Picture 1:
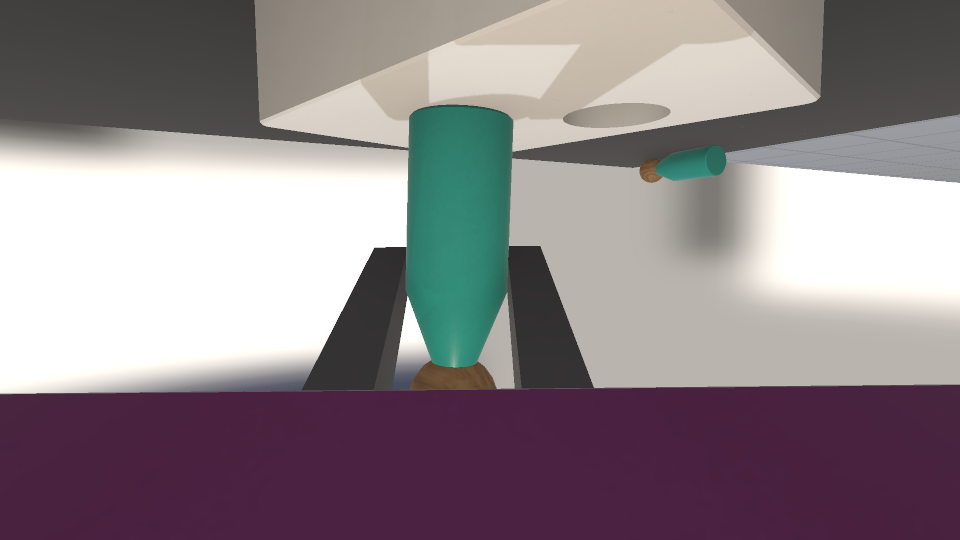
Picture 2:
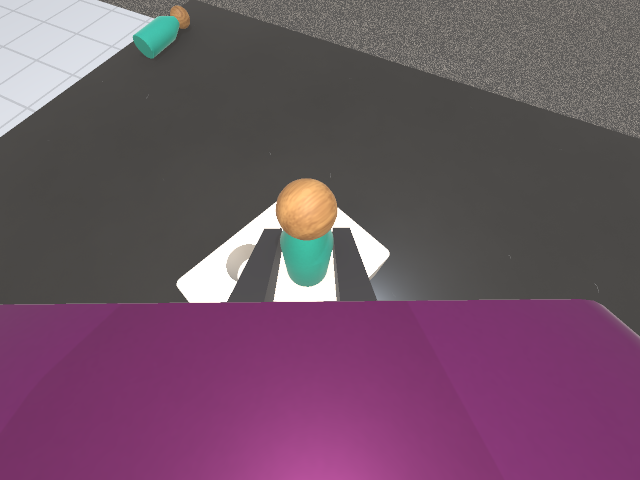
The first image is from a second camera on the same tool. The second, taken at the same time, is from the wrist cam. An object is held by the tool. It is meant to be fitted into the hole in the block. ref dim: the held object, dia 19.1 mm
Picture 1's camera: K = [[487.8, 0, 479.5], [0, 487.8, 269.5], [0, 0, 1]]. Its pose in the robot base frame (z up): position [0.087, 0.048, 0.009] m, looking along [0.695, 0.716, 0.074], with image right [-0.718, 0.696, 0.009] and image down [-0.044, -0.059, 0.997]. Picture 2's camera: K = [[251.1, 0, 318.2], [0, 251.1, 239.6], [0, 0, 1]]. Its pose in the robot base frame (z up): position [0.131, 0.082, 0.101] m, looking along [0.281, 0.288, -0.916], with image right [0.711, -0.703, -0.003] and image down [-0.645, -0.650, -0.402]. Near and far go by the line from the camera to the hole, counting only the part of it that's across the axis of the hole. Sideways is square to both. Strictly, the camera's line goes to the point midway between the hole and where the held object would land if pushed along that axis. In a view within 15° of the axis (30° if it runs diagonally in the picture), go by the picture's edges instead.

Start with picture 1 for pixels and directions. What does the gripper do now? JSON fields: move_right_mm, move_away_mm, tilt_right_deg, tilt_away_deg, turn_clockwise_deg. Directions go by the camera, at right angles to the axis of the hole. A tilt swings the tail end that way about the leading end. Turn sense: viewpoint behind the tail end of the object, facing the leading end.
{"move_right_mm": 28.5, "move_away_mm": 6.1, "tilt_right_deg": 2, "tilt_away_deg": 0, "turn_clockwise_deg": 0}
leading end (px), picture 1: [461, 117]
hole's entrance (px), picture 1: [615, 116]
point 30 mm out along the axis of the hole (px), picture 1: [613, 274]
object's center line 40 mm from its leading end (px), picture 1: [455, 332]
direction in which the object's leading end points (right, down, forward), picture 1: [0.03, -1.00, -0.07]
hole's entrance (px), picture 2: [246, 262]
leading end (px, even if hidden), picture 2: [307, 267]
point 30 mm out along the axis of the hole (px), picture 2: [225, 236]
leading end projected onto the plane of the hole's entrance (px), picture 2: [307, 267]
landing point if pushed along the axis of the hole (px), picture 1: [461, 114]
